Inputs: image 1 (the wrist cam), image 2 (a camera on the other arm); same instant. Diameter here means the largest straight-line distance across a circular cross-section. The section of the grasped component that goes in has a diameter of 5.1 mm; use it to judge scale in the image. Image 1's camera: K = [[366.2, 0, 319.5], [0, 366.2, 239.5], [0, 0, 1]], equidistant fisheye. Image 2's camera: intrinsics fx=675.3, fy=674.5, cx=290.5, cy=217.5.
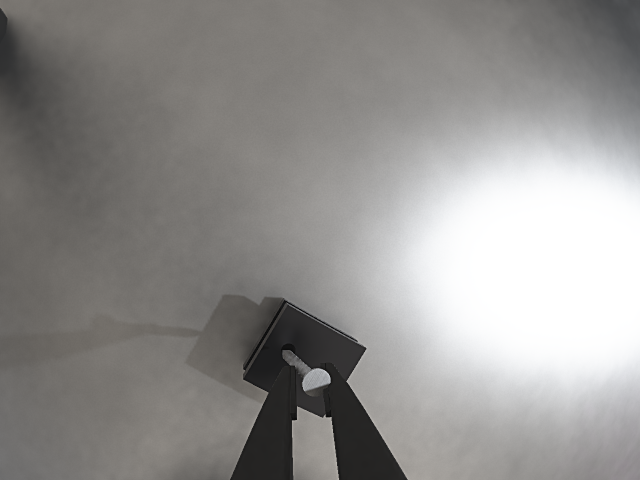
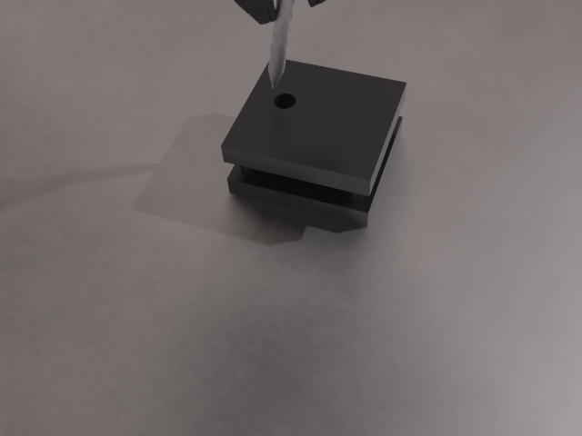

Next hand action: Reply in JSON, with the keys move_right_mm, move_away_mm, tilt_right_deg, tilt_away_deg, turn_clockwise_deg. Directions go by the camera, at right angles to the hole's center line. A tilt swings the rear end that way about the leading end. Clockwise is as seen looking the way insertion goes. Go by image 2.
{"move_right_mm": 3.3, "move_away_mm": -0.9, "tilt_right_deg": -10, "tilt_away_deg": -2, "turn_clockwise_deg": 0}
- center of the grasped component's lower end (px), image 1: x=283, y=350
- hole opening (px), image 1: x=288, y=350
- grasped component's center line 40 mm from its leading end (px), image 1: x=311, y=377
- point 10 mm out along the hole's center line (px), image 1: x=290, y=356
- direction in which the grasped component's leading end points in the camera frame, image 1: [-0.37, 0.01, 0.93]
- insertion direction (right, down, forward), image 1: [-0.20, 0.01, 0.98]
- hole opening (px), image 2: x=284, y=101
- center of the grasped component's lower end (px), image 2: x=273, y=88
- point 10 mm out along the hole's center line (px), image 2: x=282, y=77
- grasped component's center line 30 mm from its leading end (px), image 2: x=284, y=8
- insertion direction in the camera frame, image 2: [0.05, 0.61, 0.79]
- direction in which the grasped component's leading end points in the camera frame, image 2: [-0.12, 0.64, 0.76]
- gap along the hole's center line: 5 mm
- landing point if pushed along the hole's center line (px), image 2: x=274, y=99
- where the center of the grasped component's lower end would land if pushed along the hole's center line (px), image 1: x=282, y=348

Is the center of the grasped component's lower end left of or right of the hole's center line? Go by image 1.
left

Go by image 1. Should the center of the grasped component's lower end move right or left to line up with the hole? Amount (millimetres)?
right, 3 mm
